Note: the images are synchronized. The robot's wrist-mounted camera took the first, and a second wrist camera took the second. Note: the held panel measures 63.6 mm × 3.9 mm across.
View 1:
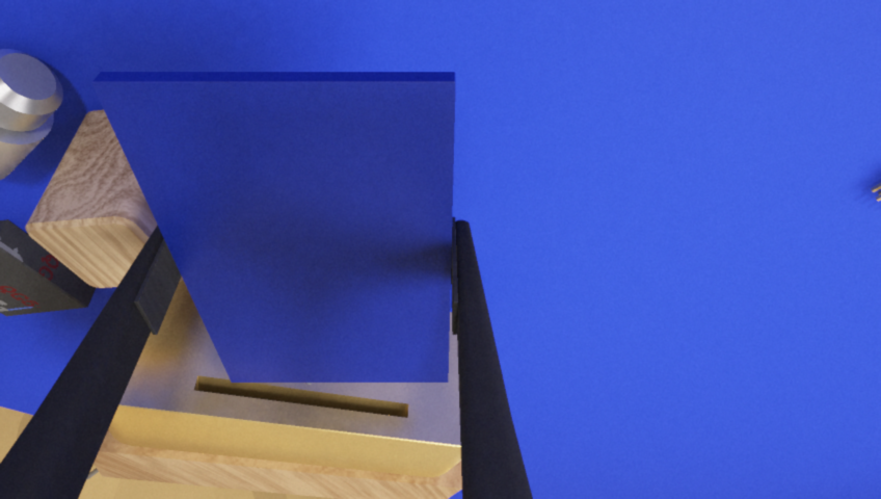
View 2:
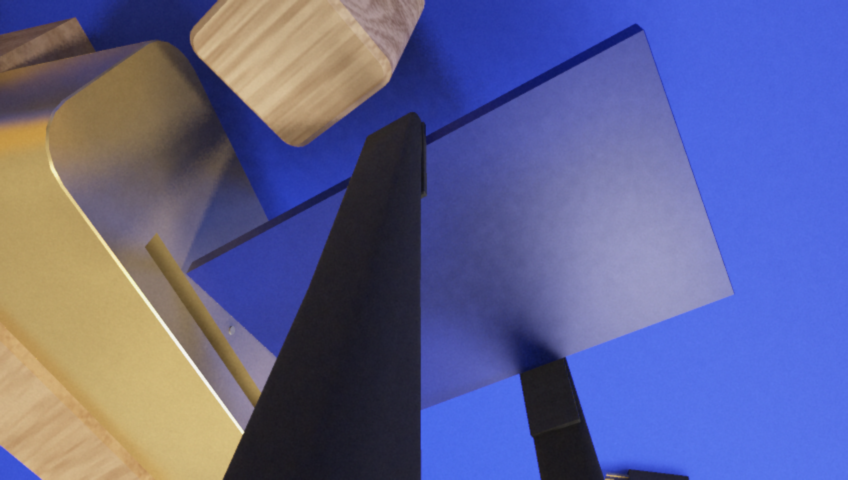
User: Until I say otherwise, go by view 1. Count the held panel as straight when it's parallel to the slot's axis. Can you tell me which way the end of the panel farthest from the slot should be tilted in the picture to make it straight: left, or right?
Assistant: Right

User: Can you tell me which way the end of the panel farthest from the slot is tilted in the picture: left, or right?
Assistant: Left

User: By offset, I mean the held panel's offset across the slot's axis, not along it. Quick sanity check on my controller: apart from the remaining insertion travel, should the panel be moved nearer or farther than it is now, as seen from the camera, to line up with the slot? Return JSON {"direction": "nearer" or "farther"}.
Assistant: {"direction": "nearer"}

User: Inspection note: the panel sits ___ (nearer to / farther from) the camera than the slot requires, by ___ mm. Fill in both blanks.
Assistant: Farther from, 5.1 mm

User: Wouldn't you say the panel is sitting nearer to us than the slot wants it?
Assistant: No

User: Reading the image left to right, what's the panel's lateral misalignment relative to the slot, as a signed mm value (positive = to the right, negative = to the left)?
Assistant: +7.3 mm

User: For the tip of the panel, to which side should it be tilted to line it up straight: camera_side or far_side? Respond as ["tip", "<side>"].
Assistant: ["tip", "far_side"]

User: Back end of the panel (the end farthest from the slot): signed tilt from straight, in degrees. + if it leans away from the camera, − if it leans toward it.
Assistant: 6°

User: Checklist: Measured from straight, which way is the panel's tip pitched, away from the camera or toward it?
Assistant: The tip is pitched 6° toward the camera.
